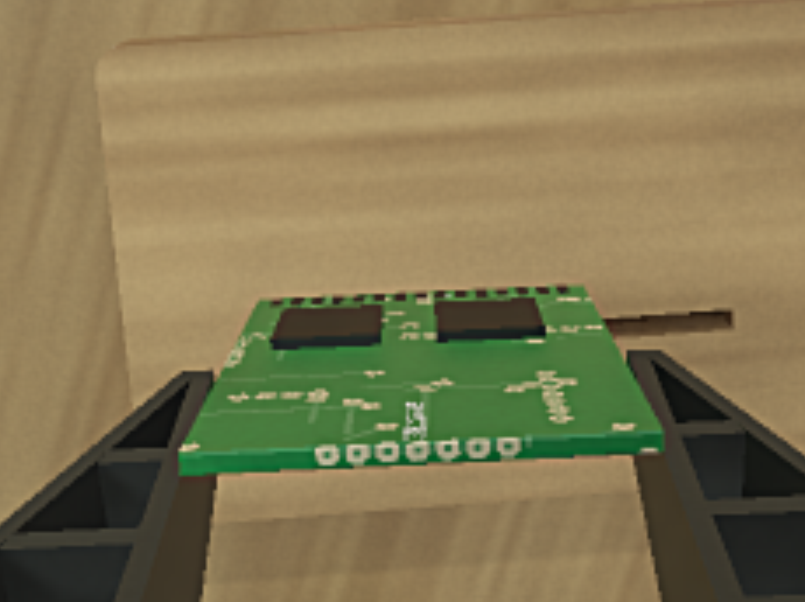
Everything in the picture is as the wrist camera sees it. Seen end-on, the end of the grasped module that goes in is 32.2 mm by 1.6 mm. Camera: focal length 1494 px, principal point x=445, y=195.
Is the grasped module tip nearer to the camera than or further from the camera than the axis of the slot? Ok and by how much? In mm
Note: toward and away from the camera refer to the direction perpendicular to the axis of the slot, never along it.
18.8 mm nearer

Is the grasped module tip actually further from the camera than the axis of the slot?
no

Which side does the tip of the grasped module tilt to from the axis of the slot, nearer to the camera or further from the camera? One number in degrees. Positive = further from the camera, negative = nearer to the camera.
5

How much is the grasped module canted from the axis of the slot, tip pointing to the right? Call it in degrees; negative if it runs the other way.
0
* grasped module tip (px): x=421, y=299
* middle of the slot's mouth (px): x=597, y=329
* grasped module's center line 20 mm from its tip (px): x=421, y=347
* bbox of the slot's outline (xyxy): [459, 309, 733, 350]
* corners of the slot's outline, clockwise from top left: x=459, y=329, x=733, y=309, x=733, y=330, x=461, y=350
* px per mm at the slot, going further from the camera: 7.9
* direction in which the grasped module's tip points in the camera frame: [-0.02, -0.14, 0.99]
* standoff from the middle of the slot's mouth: 29.2 mm
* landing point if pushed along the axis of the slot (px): x=413, y=230
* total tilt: 5 degrees
